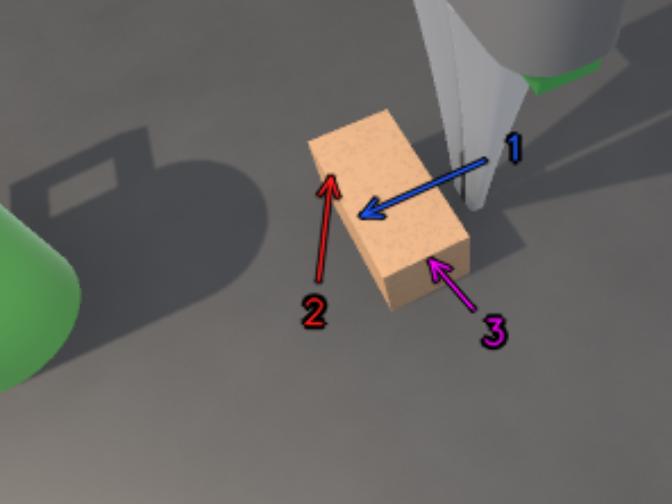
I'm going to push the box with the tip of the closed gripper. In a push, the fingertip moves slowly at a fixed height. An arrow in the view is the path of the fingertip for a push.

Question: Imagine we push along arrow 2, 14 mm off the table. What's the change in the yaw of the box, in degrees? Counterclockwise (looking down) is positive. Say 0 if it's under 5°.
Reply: -9

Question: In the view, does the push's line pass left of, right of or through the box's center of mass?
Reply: Left of it

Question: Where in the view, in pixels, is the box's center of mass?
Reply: (389, 208)

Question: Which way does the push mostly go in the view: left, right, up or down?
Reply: up
